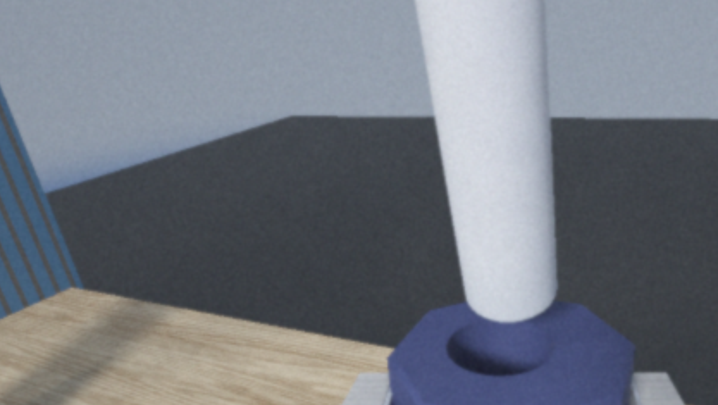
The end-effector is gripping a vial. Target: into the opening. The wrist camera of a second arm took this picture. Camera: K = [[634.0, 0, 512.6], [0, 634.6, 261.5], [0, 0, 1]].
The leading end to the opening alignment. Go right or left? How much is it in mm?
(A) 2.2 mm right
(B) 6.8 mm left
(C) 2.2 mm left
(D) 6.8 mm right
C
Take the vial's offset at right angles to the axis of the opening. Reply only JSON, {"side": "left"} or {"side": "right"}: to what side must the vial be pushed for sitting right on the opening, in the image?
{"side": "left"}
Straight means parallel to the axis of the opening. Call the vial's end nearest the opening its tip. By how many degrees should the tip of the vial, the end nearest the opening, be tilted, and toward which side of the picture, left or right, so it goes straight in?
5° to the left
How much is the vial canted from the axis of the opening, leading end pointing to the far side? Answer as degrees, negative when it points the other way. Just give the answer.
17
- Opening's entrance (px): (500, 345)
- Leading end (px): (511, 292)
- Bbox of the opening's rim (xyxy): [446, 318, 554, 376]
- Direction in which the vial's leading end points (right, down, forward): [0.07, 0.75, 0.66]
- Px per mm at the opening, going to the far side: 2.7
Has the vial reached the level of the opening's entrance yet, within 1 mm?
No
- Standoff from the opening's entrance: 10.8 mm
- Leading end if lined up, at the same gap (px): (499, 295)
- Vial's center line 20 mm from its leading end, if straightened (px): (511, 189)
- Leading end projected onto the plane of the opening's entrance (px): (511, 341)
